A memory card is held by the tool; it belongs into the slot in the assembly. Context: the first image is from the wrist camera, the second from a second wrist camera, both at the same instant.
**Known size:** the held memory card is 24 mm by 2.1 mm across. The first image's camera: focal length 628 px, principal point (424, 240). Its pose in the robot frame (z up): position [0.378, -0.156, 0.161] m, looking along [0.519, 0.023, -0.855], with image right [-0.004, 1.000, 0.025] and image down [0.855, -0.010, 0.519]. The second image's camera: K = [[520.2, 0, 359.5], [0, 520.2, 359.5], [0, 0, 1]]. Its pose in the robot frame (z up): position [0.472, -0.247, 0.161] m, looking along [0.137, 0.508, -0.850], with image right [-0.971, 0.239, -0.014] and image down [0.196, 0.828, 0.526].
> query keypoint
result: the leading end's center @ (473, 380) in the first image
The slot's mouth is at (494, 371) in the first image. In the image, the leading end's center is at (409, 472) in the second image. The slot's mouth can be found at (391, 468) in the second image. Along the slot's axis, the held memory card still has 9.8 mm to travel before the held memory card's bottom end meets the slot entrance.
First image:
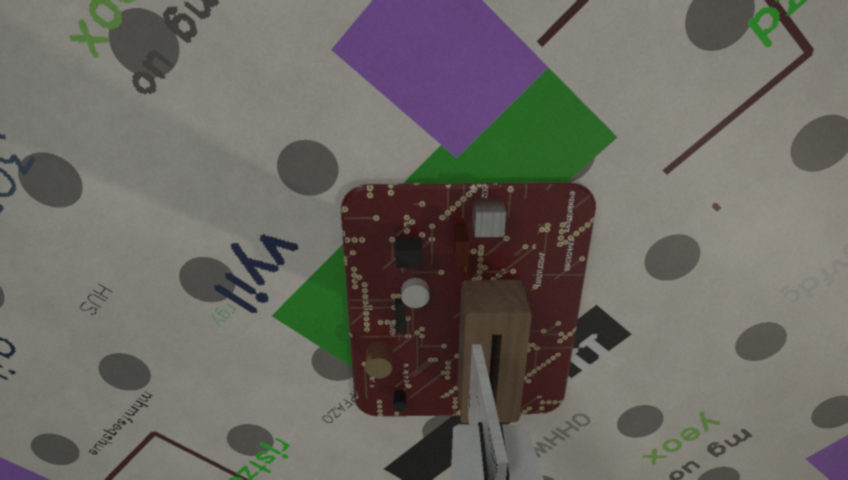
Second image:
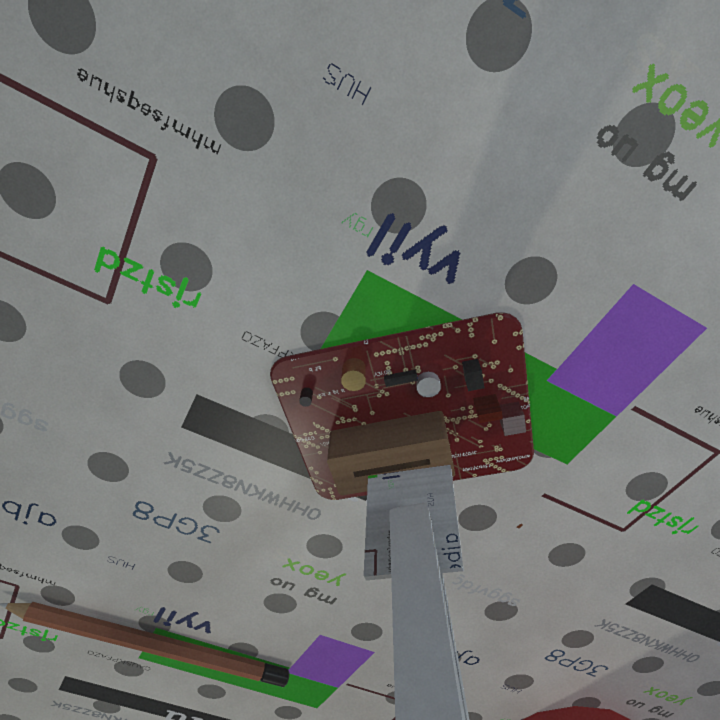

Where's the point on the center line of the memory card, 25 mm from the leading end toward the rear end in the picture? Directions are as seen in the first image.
(492, 470)

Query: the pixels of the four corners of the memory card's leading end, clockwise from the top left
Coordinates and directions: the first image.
(471, 344), (480, 343), (475, 413), (467, 414)

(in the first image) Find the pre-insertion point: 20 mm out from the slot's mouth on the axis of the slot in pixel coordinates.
(504, 431)

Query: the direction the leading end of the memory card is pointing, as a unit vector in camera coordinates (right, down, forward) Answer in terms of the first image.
[-0.09, -0.56, 0.82]

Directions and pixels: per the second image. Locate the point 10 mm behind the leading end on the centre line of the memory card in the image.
(410, 500)

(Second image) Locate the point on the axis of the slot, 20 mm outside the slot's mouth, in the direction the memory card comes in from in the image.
(394, 518)

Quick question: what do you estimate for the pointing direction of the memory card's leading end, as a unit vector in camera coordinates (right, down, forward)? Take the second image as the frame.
[0.05, -0.59, 0.81]

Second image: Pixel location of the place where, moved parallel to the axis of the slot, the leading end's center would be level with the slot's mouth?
(407, 449)

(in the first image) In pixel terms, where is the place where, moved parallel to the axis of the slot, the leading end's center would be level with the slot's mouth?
(470, 353)

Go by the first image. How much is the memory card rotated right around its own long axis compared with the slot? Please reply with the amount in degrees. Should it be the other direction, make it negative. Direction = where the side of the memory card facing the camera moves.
0

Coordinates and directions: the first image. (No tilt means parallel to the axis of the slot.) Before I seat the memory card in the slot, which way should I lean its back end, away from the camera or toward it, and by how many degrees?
Toward the camera, by 3 degrees.

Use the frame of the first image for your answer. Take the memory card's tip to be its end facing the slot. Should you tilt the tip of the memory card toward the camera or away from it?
away

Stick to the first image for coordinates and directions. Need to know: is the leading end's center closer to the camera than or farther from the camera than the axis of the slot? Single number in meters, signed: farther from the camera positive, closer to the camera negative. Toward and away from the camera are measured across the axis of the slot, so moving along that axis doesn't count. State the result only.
-0.0072

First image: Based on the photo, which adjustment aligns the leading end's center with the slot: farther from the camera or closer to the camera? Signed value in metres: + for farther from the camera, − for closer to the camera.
0.0072

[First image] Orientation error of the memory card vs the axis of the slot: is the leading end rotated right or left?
Left

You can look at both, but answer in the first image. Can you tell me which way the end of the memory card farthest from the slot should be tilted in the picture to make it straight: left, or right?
Left
